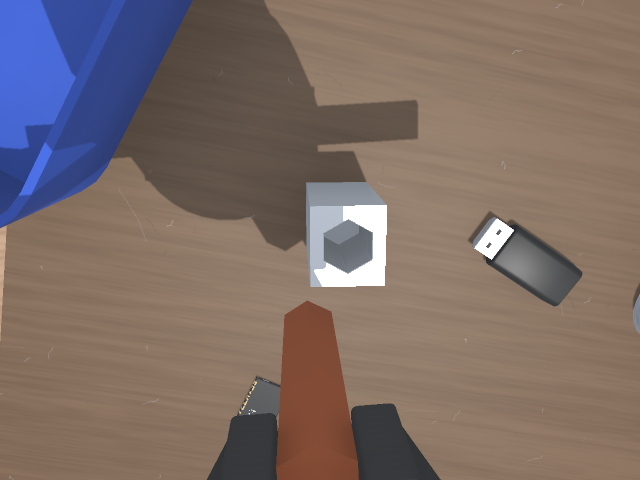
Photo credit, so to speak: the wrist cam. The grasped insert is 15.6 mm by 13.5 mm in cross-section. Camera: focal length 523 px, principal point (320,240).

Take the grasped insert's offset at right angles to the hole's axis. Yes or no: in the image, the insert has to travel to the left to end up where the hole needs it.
No

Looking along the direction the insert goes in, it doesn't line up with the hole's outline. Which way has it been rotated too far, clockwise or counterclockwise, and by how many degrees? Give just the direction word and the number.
counterclockwise 3

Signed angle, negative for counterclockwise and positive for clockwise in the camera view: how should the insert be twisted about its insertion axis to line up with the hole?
3°

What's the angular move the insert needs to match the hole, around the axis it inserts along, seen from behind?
3 degrees clockwise

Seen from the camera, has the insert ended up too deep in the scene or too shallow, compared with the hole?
Too deep

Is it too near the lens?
No

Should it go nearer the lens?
Yes
